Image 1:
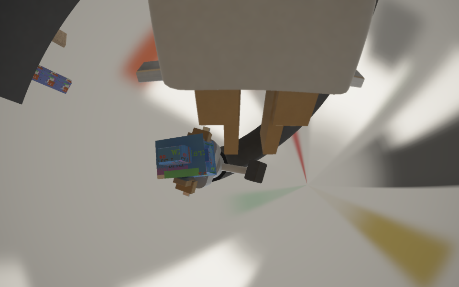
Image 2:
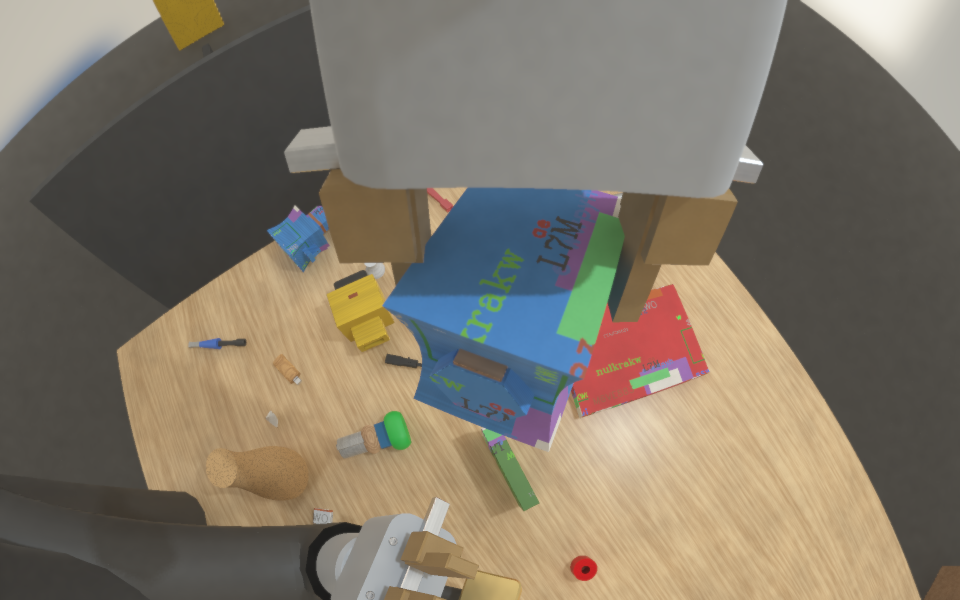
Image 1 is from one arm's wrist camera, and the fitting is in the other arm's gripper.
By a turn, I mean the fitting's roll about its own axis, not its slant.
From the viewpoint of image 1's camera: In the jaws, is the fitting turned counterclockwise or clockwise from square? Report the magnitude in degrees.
Counterclockwise, 23 degrees

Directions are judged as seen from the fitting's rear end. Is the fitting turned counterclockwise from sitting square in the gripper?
No

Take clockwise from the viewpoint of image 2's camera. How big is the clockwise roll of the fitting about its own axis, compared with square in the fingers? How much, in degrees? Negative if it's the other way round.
23

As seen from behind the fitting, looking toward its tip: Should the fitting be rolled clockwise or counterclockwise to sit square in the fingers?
Counterclockwise
